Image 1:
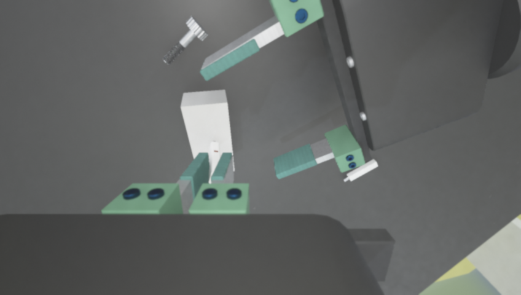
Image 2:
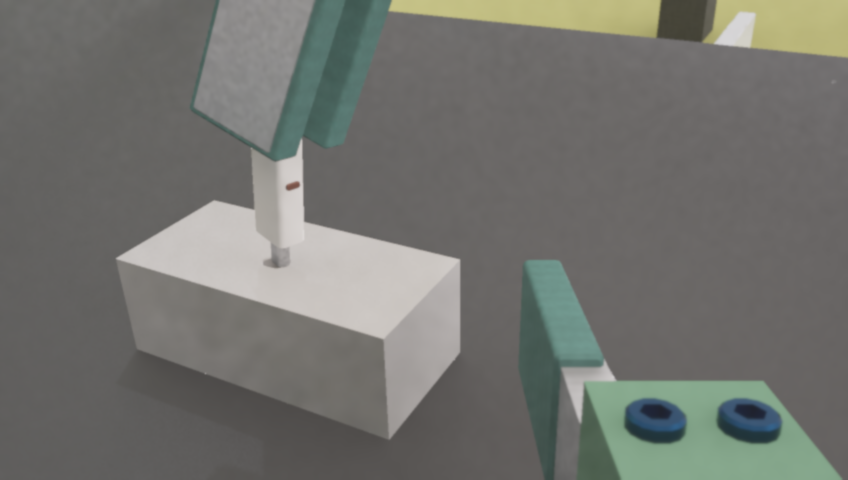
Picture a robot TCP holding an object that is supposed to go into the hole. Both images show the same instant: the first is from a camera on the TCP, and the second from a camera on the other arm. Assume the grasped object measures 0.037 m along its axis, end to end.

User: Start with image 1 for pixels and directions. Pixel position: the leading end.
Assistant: (213, 143)
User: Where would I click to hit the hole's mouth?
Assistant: (214, 144)
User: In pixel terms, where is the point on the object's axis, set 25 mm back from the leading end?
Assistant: (214, 164)
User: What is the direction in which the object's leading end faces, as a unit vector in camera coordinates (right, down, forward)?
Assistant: [-0.21, -0.52, 0.83]
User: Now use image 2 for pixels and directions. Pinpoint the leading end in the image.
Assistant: (280, 262)
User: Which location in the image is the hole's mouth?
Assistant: (274, 262)
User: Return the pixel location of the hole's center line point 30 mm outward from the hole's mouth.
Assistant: (254, 105)
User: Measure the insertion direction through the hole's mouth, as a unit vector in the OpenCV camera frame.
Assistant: [0.02, 0.88, 0.48]
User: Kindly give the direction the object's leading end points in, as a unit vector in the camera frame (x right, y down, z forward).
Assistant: [-0.06, 0.85, 0.52]
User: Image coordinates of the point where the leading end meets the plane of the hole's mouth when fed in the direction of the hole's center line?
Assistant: (281, 263)
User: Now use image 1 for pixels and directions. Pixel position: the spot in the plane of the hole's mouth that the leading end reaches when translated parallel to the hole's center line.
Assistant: (213, 142)
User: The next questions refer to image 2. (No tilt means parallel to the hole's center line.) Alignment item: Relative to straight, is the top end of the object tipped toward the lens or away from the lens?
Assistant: The top end is tipped 4° toward the lens.
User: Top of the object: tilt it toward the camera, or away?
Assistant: Away
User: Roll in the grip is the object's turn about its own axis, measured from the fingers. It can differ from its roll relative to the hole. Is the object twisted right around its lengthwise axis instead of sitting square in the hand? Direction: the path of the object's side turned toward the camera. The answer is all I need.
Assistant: no
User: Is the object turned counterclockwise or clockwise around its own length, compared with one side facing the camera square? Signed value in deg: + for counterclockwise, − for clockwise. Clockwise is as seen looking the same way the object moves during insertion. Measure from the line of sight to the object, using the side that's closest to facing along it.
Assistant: 33
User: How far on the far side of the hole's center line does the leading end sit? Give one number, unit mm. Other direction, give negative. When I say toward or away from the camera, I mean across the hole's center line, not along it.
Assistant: -0.7
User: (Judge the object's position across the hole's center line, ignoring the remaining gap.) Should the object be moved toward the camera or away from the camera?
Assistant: away from the camera
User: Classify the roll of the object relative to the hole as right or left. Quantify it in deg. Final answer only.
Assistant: left, 20°
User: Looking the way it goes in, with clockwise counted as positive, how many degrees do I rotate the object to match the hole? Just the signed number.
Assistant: -20
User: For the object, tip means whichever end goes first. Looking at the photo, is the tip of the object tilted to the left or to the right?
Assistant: To the left.
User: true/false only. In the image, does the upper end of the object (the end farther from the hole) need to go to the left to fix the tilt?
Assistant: true
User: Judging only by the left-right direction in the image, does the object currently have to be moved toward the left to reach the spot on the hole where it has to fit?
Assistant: Yes
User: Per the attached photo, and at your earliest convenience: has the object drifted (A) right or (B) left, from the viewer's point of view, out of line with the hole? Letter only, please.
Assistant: A
